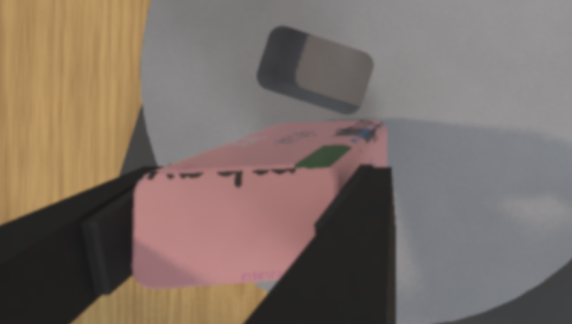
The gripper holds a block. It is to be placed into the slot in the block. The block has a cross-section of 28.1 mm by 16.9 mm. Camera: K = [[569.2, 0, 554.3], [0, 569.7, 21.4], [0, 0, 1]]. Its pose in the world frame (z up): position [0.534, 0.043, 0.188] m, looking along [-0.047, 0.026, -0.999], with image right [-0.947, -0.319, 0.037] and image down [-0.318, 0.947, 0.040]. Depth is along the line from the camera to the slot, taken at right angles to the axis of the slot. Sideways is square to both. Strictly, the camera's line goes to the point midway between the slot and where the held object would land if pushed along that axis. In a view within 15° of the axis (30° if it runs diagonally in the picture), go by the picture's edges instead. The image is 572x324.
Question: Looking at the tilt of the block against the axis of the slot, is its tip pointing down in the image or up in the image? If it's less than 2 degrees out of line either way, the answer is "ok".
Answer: ok
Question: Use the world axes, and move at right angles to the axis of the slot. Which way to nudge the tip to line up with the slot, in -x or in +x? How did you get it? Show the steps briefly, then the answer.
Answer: Move down in the image ≈ -21.1 mm, along [-0.73, 0.69, 0.00]
Move away from the camera ≈ -2.4 mm, along [0.69, 0.73, 0.00]
x: -21.1 × -0.73 + -2.4 × 0.69 = 13.7 mm
So: +x
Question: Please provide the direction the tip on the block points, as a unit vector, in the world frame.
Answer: [0.09, 0.13, -0.99]
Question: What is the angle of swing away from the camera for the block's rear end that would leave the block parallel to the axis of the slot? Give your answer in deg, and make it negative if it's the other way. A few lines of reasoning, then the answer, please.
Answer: Tip at (329, 155)
50 mm back along its center line: (261, 207)
If it were straight, that would be at (219, 238)
The difference has a component of 49.5 px toward the camera
At about 6.16 px/mm, that's 49.5 / 6.16 = 8.0 mm
Its rear end leans asin(8.0 / 50) = 9° that way, so its tip points away from the camera
So: 9
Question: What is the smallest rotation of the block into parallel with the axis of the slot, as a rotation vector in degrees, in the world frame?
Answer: [-8, 5, 0]
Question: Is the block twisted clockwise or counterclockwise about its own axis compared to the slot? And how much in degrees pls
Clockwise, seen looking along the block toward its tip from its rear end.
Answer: counterclockwise, 19 degrees
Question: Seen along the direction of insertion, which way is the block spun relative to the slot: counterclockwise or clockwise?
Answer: It's spun counterclockwise.
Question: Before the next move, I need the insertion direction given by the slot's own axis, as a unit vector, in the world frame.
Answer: [0.00, 0.00, -1.00]
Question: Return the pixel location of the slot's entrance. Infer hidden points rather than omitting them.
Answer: (315, 70)
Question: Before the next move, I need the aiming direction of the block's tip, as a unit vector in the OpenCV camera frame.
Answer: [-0.17, 0.06, 0.98]
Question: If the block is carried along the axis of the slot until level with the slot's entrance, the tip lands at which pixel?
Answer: (345, 142)
